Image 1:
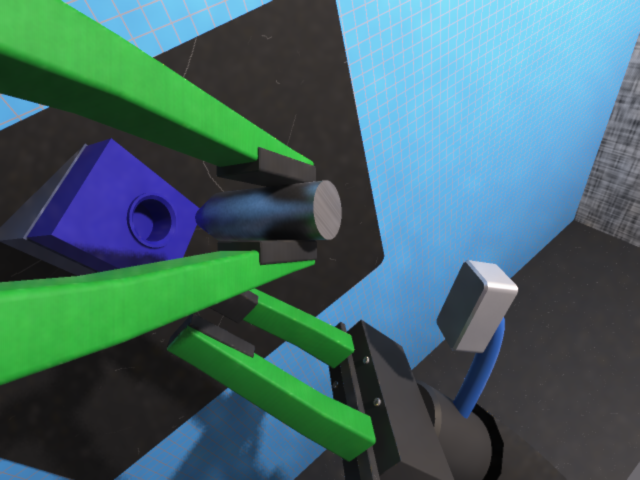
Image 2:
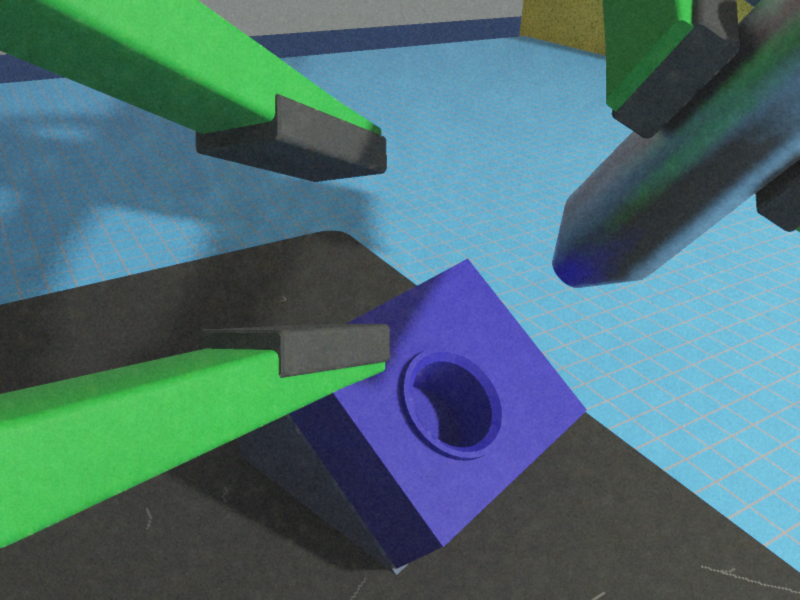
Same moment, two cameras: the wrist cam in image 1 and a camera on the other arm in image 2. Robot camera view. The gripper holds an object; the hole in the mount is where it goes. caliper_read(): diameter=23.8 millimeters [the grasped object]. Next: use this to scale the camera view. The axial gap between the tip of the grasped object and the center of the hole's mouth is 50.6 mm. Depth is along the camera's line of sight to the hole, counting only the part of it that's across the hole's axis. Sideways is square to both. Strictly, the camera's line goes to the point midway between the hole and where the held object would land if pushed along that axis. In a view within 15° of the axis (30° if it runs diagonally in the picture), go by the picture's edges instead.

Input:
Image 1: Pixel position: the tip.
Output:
(202, 218)
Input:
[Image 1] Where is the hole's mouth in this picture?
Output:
(155, 220)
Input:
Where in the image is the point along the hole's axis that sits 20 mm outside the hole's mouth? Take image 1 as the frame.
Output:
(178, 217)
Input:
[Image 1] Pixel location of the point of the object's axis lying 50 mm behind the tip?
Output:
(285, 212)
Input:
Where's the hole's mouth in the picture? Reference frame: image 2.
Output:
(456, 400)
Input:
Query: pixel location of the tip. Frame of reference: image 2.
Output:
(569, 270)
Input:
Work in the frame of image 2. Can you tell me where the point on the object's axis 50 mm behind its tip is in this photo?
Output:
(743, 114)
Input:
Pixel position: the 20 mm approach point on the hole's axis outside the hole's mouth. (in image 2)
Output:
(497, 368)
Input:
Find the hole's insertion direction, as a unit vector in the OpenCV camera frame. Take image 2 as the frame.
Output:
[-0.45, 0.50, 0.74]
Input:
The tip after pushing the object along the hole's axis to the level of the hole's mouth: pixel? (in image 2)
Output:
(455, 365)
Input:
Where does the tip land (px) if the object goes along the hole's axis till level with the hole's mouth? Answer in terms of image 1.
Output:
(139, 225)
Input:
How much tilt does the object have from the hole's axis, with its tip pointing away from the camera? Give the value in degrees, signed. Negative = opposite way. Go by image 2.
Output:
0.8
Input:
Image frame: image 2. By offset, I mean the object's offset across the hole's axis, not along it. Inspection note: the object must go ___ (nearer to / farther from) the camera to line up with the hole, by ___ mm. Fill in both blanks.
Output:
Nearer to, 7.6 mm
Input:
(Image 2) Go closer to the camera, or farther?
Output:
Closer.
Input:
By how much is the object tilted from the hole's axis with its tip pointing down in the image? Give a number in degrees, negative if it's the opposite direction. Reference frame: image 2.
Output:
1.5
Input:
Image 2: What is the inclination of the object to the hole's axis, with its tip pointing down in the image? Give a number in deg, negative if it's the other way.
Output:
1.5
